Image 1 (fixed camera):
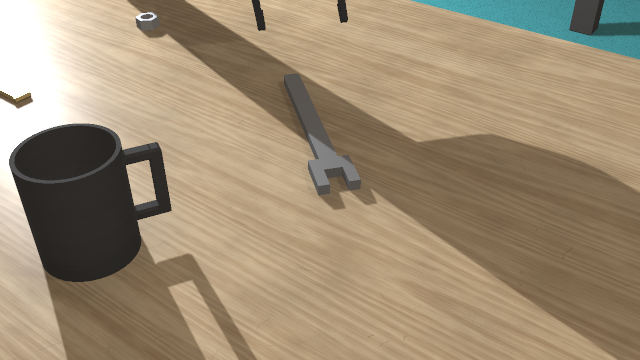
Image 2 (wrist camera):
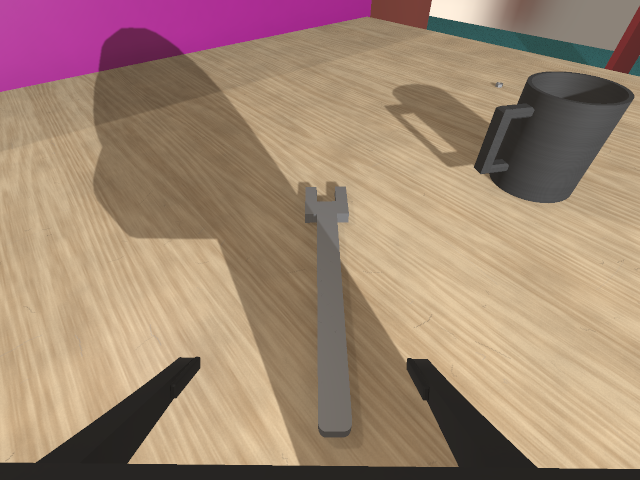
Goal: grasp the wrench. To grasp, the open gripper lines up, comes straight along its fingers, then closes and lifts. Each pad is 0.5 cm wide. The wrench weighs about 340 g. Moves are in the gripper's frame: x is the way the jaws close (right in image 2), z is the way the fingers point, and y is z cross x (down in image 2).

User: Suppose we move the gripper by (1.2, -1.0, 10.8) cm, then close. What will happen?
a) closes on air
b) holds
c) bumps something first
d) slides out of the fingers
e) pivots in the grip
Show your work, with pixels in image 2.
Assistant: Open fingertips: (273, 280) and (386, 281)
Their height above the table: 0.8 cm
Way in: clear.
The fingers overlap it by 0.7 cm from their tips.
Width at the pads: 1.7 cm
Once gripped, the pads press on it head-on.
Weight: about 340 g
Center of mass: (328, 265)
The pads can hold that.
Answer: b

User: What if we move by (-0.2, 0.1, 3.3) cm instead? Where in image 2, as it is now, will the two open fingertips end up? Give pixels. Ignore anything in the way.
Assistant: (222, 333) and (385, 334)
